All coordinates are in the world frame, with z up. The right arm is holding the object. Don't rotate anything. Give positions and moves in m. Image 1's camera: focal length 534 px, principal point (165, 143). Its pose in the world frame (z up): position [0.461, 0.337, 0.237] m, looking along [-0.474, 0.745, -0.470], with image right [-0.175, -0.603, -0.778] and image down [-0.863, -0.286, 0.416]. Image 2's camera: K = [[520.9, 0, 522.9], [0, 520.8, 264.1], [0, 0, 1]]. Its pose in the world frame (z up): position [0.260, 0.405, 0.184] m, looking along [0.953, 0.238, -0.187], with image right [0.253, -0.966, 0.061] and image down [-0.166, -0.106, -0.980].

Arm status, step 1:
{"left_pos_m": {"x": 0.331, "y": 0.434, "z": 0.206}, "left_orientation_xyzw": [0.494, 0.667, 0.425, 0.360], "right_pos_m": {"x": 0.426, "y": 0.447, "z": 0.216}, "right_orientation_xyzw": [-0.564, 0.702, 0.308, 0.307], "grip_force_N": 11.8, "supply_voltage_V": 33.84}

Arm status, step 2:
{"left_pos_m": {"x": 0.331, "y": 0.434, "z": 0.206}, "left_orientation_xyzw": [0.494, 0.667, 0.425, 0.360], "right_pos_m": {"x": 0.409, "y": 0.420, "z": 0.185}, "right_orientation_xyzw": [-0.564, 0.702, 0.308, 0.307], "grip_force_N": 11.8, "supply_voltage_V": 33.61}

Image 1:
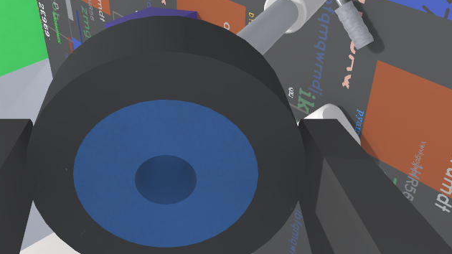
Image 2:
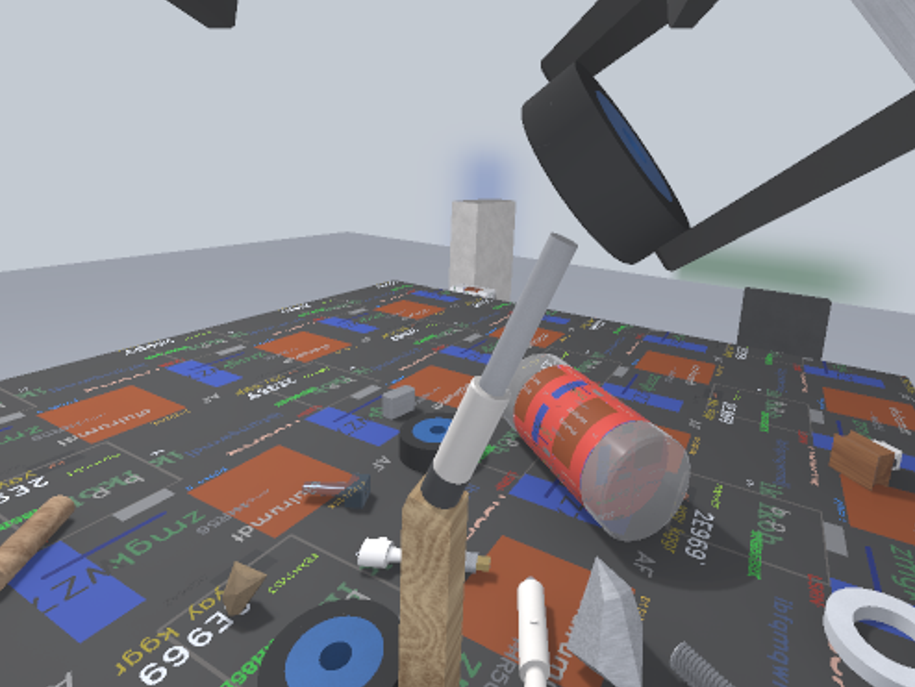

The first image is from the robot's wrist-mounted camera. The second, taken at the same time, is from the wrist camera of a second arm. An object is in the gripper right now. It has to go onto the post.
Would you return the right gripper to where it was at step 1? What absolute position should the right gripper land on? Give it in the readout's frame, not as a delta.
{"x": 0.426, "y": 0.447, "z": 0.216}
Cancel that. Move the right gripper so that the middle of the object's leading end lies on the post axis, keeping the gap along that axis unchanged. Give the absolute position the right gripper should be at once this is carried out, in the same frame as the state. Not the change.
{"x": 0.413, "y": 0.418, "z": 0.184}
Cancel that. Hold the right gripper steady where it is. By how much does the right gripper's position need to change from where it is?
{"x": 0.000, "y": 0.000, "z": 0.000}
